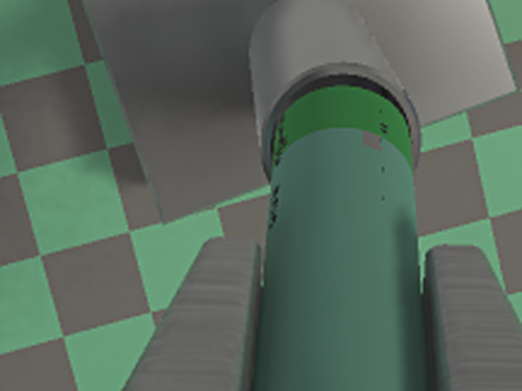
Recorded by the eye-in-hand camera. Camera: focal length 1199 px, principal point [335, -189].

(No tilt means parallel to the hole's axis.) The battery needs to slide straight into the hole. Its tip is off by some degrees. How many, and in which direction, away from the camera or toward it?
17 degrees, toward the camera.

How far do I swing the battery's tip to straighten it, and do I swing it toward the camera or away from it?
17°, away from the camera

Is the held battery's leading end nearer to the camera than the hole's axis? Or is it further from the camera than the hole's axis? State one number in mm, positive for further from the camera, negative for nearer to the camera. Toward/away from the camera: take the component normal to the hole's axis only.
-1.5

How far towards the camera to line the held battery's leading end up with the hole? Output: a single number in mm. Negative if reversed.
-1.5

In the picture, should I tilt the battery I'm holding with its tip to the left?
Yes

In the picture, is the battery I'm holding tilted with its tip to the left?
No
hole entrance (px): [341, 143]
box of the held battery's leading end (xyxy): [275, 83, 409, 194]
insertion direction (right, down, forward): [-0.10, -0.03, 0.99]
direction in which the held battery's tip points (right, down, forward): [0.01, -0.37, 0.93]
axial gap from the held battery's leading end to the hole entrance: 3.7 mm
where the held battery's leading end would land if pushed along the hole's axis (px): [339, 130]
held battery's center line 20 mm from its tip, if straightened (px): [365, 208]
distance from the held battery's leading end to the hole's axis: 1.5 mm
